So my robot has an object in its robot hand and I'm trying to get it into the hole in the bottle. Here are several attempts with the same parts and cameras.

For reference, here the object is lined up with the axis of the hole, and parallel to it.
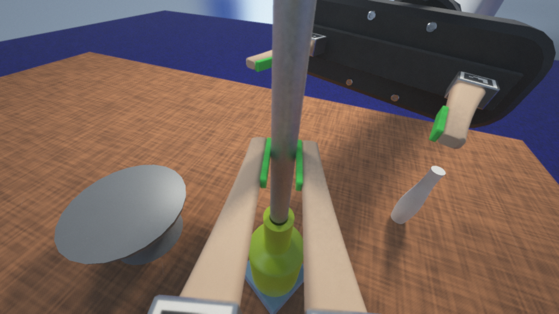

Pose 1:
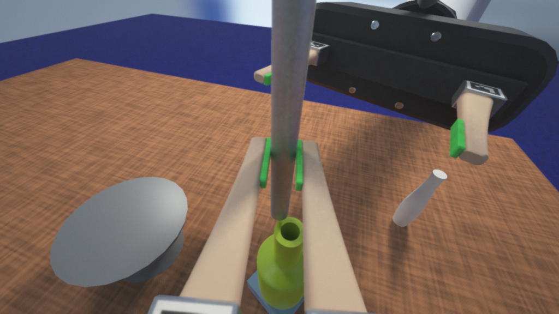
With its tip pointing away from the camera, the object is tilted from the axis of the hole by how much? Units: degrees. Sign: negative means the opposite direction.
3
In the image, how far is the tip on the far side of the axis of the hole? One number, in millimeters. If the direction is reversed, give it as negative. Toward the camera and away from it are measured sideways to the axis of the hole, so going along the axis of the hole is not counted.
7.7
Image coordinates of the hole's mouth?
(290, 231)

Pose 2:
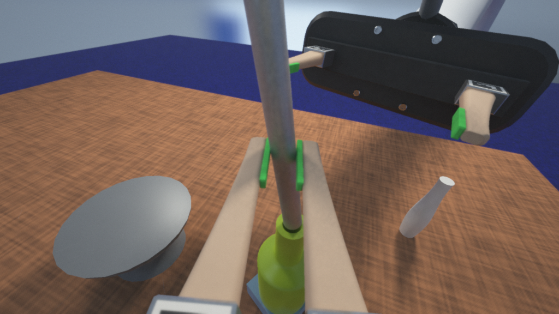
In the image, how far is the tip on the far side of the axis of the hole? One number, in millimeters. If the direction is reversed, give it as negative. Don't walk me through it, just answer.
-0.1
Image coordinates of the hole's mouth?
(292, 224)

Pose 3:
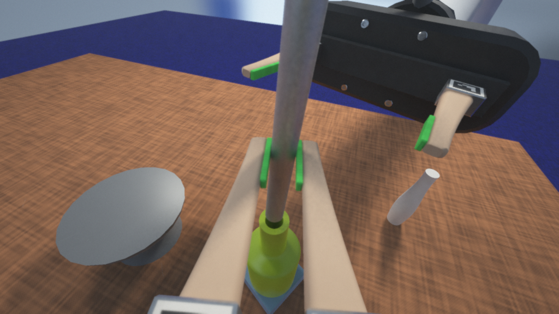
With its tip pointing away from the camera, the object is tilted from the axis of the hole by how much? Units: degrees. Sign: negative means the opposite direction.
0
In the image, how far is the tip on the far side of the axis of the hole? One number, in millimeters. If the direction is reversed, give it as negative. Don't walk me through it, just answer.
0.0
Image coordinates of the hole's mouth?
(274, 220)

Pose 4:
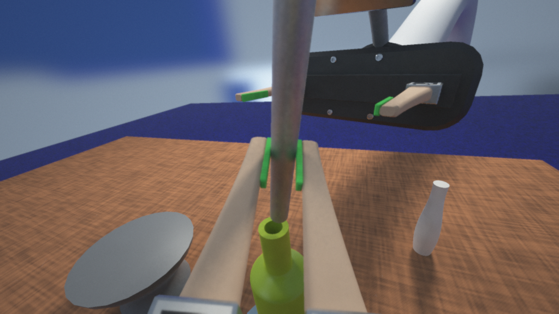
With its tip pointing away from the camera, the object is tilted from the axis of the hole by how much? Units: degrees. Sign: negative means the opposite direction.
19
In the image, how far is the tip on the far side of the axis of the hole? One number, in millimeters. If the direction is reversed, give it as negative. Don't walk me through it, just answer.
-0.8
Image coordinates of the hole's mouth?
(273, 227)

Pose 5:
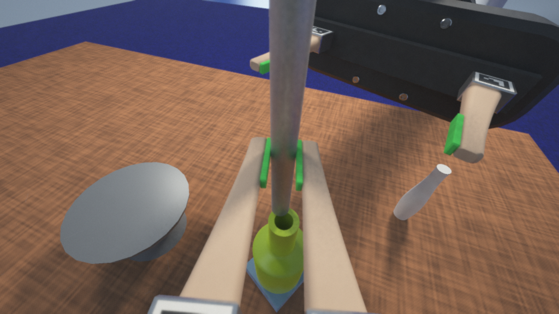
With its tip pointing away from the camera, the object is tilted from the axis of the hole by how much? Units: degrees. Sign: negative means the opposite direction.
3
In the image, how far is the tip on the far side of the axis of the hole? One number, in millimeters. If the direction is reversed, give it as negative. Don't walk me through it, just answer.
6.6
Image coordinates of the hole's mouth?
(283, 220)

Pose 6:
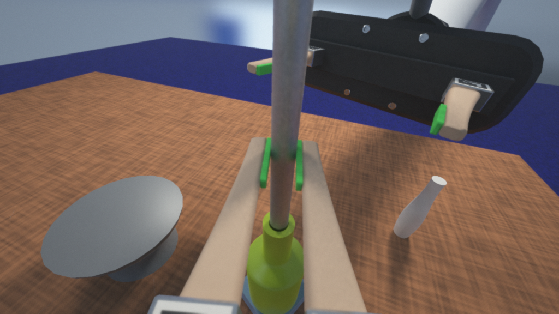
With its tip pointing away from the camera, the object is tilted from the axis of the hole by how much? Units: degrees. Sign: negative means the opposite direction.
1
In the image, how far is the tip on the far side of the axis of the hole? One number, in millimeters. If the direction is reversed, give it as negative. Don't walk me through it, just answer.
0.3
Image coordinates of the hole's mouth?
(278, 222)

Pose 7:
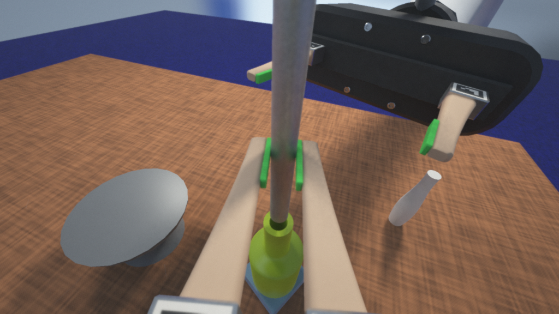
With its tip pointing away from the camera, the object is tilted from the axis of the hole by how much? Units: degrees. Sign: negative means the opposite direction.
0
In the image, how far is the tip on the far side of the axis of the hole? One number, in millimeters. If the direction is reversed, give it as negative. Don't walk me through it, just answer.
0.0
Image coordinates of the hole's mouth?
(278, 221)
